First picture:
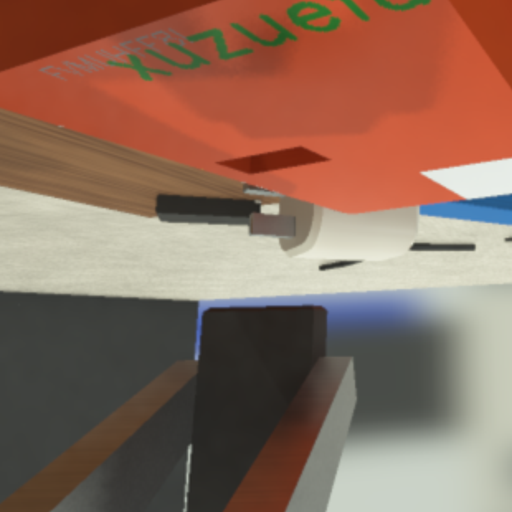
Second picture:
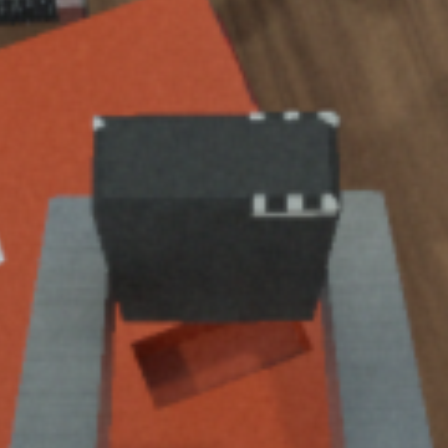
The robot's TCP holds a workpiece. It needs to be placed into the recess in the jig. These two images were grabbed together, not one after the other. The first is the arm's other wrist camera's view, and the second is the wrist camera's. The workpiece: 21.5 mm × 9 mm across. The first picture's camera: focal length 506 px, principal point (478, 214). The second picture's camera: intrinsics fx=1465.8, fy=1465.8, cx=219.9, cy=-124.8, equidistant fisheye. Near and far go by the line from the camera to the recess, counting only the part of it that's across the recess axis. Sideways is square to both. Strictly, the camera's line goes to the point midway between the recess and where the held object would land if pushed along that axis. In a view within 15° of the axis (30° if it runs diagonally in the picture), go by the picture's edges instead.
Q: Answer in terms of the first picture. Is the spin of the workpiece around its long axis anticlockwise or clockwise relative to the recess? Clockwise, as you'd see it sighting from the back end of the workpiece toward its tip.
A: clockwise
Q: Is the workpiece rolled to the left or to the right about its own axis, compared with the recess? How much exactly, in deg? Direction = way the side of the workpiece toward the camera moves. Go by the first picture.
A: right, 20 deg
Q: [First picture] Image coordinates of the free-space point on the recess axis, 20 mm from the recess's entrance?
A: (269, 254)
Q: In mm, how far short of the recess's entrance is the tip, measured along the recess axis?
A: 30.4 mm
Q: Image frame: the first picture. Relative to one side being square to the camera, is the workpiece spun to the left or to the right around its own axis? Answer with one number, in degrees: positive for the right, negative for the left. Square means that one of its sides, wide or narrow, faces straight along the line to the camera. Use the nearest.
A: -22
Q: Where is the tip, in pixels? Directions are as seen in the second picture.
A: (217, 286)
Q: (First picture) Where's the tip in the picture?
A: (267, 306)
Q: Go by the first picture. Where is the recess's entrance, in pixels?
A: (273, 161)
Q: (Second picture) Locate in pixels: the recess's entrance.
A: (221, 347)
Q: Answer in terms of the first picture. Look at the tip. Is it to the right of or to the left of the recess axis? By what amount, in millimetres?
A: right, 0.1 mm
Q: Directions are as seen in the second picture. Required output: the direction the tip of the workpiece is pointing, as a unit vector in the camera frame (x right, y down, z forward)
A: [0.00, 0.51, 0.86]
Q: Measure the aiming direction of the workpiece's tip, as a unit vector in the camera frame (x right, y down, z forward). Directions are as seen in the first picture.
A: [-0.02, -0.98, 0.20]
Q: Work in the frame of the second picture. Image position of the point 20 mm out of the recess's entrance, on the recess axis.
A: (217, 314)
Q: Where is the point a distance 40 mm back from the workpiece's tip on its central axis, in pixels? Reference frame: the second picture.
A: (215, 174)
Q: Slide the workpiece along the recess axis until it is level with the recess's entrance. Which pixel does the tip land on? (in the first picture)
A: (273, 162)
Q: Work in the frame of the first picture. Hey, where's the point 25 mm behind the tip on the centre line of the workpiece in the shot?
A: (260, 438)
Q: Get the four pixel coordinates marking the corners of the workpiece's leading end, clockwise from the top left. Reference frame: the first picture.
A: (210, 307), (310, 304), (321, 305), (227, 307)
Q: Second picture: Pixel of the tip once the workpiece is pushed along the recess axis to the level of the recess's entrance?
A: (223, 340)
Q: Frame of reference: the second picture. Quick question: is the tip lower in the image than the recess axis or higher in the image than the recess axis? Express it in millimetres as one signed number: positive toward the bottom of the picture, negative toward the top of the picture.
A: -0.9
